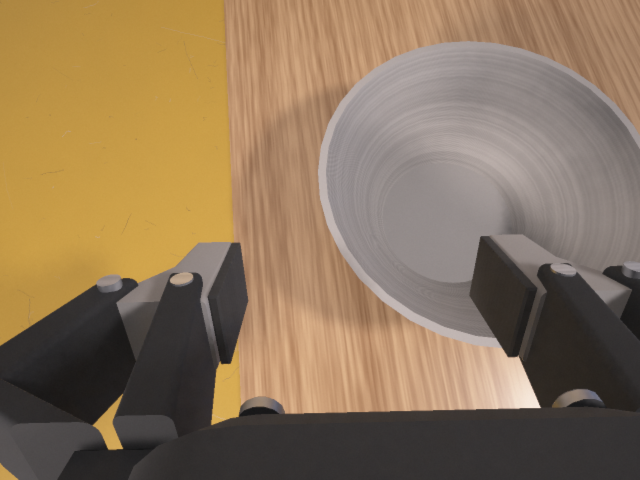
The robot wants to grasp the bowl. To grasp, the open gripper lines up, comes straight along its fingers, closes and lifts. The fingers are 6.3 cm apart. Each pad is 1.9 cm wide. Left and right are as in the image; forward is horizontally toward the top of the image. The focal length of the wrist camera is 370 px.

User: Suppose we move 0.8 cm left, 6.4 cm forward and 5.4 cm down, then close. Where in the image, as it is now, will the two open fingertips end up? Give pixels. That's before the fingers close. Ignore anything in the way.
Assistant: [260, 165] and [394, 162]

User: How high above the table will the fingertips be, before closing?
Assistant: 5.5 cm

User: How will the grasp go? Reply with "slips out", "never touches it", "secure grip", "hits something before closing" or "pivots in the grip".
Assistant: pivots in the grip
